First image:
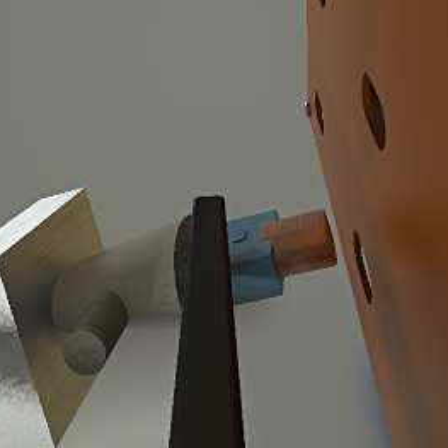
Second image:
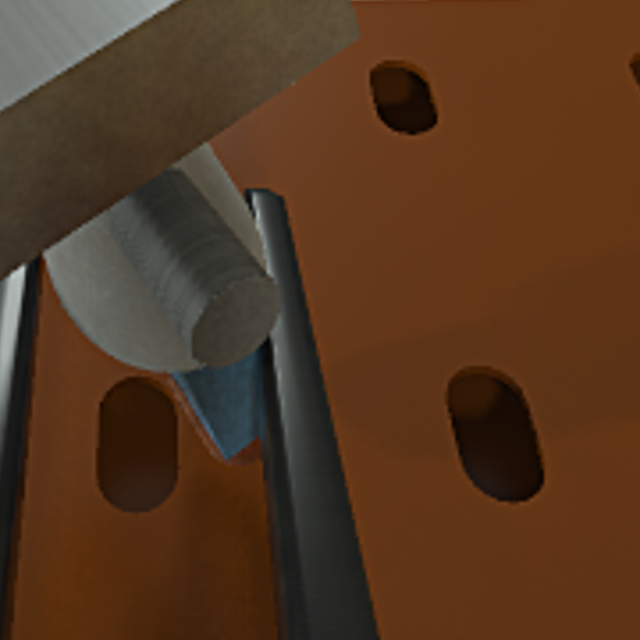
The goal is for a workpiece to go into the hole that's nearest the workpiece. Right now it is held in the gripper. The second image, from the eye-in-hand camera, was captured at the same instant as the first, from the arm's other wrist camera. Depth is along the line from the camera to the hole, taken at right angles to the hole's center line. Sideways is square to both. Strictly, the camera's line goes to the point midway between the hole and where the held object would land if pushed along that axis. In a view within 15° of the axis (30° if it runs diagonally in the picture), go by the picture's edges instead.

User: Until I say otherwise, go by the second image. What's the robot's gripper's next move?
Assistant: Tilt the workpiece's rear end 14 deg right, pivoting on its tip. Twist it 29 deg clockwise, as seen from its rear end. Move the workpiece 11 mm left and 1 mm away from the camera. Then guide it straight in.
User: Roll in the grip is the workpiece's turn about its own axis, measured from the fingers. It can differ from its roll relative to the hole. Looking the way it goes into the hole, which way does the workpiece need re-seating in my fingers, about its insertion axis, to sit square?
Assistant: Clockwise
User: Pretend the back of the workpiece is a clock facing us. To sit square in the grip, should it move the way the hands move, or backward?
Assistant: It should move the way the hands move, 29°.
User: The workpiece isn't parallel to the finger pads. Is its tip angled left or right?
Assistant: Right
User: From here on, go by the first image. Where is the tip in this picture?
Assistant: (330, 235)
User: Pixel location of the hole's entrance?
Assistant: (362, 265)
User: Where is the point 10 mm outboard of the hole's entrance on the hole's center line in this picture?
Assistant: (316, 268)
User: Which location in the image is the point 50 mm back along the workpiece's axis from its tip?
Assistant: (116, 286)
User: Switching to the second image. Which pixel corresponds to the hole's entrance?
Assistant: (137, 440)
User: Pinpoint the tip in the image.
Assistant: (226, 406)
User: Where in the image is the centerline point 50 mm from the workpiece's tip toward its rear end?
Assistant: (90, 117)
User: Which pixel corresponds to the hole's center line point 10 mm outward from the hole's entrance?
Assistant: (132, 392)
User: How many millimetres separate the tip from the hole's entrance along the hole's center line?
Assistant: 7 mm
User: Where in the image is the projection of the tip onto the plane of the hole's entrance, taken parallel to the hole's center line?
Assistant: (227, 440)
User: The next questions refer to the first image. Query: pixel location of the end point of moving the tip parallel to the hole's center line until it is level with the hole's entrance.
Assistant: (364, 233)
